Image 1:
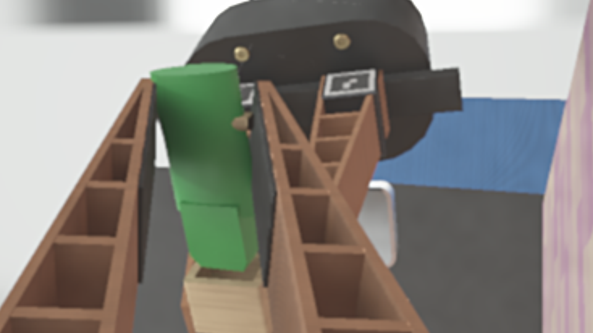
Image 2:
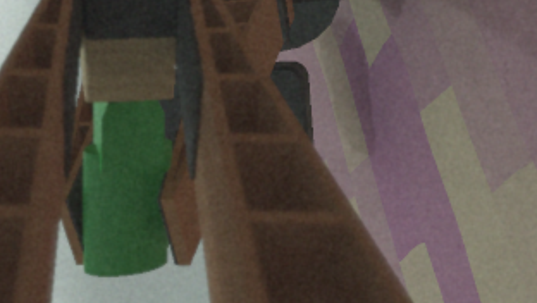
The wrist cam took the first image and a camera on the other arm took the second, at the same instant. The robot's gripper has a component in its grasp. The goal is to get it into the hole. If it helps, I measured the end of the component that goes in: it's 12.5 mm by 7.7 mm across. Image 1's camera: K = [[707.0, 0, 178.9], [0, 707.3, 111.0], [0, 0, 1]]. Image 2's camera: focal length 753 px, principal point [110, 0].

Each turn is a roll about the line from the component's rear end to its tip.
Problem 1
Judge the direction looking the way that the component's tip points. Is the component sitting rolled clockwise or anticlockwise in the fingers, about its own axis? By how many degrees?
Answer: 28° clockwise
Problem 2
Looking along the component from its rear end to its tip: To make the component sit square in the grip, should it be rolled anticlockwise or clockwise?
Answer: anticlockwise
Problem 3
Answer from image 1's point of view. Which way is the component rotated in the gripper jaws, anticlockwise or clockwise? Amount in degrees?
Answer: 28° clockwise
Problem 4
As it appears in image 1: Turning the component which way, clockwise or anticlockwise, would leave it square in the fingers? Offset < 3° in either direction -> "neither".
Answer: anticlockwise
